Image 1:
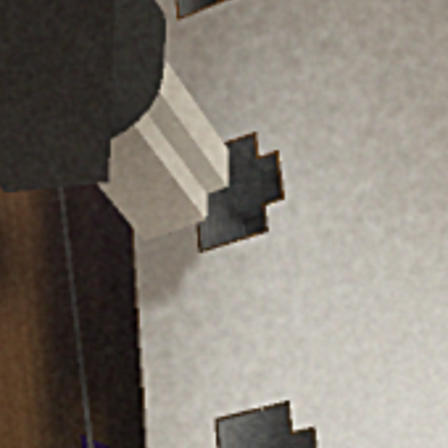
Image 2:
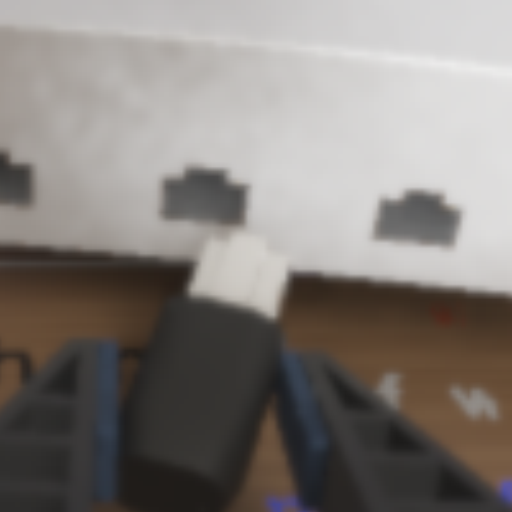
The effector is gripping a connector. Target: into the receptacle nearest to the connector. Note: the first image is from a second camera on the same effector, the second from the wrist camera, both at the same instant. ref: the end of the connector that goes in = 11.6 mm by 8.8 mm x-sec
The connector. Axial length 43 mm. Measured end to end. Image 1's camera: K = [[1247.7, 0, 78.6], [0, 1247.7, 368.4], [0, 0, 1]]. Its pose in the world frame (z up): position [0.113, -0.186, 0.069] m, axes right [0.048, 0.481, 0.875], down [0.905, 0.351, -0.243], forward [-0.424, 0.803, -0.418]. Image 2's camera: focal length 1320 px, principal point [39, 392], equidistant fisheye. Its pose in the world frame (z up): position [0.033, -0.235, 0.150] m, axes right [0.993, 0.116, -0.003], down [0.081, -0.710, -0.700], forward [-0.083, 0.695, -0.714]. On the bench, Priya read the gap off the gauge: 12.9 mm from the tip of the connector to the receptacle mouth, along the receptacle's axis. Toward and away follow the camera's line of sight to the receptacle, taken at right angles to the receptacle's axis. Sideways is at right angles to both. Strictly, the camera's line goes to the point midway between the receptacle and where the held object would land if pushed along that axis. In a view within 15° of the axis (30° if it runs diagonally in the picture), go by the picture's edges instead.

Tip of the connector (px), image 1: [178, 187]
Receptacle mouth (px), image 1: [228, 192]
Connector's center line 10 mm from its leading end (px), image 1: [126, 120]
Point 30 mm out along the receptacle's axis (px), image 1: [97, 29]
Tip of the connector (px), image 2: [247, 263]
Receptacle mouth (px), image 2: [204, 201]
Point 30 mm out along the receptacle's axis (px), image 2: [193, 337]
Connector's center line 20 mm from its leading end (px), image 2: [213, 361]
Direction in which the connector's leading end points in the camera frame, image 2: [0.33, -0.71, 0.62]
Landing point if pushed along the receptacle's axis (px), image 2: [249, 208]
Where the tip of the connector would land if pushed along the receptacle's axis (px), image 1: [229, 247]
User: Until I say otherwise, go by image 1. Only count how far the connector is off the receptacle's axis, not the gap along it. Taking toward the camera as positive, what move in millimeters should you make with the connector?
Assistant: -5.8 mm
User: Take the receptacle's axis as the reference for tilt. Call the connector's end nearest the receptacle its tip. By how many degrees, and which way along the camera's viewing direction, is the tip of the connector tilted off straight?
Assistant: 12° toward the camera
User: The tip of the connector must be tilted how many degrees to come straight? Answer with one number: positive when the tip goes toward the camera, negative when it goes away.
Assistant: -12°
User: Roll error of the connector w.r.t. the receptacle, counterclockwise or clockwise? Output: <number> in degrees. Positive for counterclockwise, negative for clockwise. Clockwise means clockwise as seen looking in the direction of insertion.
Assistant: -1
